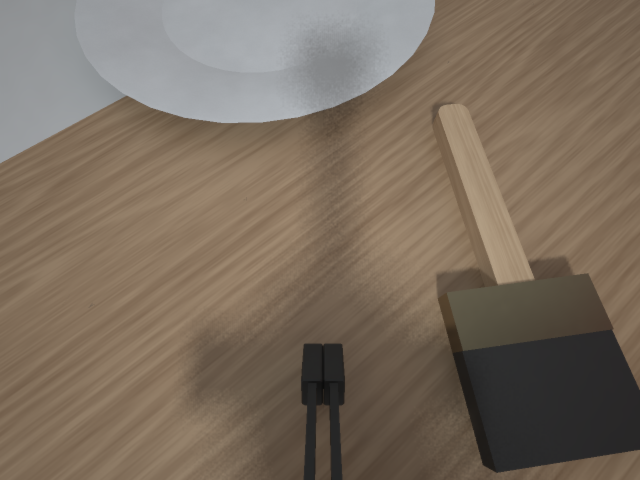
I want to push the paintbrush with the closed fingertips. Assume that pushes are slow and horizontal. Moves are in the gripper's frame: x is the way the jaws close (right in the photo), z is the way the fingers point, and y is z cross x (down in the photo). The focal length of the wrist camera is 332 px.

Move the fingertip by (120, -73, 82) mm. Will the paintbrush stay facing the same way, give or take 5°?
No
